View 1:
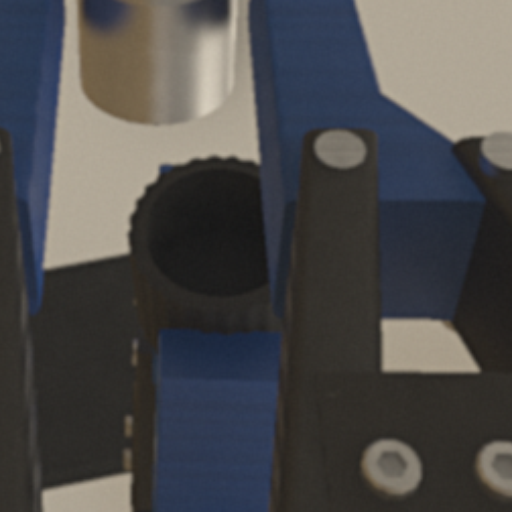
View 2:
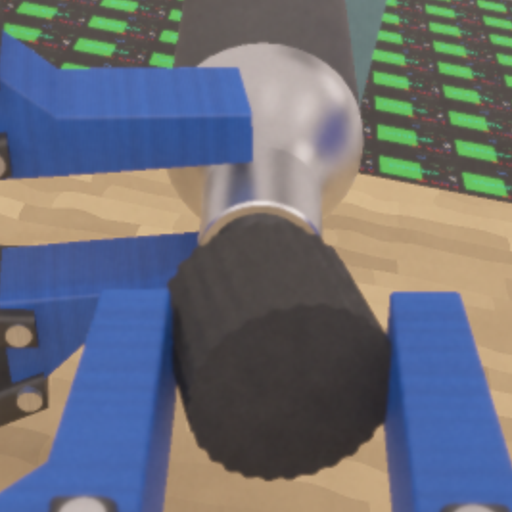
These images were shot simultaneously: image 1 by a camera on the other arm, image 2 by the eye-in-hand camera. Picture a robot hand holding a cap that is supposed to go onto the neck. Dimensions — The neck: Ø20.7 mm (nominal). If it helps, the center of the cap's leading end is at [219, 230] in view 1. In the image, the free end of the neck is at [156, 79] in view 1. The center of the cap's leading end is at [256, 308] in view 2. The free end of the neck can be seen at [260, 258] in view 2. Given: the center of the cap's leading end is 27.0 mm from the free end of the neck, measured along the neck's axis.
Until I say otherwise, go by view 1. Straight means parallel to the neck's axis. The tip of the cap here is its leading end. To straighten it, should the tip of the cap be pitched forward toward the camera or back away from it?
The tip should be pitched back away from the camera.
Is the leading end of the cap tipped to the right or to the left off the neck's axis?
left
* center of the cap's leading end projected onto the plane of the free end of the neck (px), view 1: [225, 81]
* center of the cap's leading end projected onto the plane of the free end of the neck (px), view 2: [258, 208]
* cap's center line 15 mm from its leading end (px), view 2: [283, 370]
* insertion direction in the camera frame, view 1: [-0.02, -0.84, -0.54]
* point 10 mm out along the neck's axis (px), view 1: [156, 137]
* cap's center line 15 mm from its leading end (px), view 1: [221, 283]
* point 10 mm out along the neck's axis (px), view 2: [260, 293]
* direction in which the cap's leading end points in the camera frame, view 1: [-0.08, -0.69, -0.72]
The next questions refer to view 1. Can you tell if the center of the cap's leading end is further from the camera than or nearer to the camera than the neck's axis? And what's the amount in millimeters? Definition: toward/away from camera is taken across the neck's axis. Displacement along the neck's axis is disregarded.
0 mm
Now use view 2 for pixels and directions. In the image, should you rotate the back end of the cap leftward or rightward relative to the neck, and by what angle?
Leftward, 14°
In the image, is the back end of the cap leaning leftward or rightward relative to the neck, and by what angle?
Rightward, 14°
